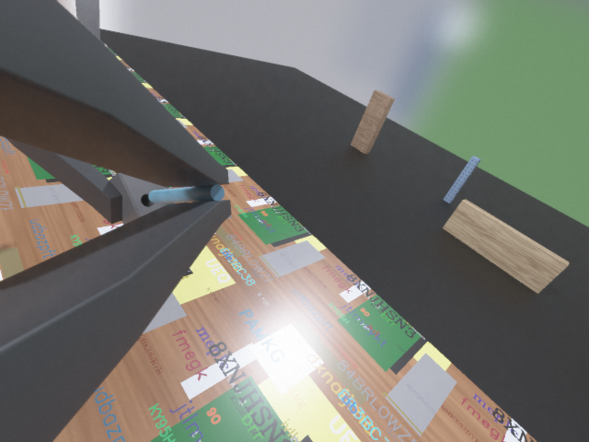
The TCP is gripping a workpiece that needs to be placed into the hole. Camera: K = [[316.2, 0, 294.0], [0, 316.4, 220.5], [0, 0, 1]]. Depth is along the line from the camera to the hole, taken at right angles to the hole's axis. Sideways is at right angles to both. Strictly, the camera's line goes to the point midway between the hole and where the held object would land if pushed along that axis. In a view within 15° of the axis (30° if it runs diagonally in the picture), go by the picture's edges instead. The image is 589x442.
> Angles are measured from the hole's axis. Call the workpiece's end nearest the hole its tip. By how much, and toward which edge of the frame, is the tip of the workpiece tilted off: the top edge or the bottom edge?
8.8° toward the top edge

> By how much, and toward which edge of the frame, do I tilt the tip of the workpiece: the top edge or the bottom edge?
8.8° toward the bottom edge

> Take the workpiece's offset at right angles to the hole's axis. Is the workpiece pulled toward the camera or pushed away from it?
pulled
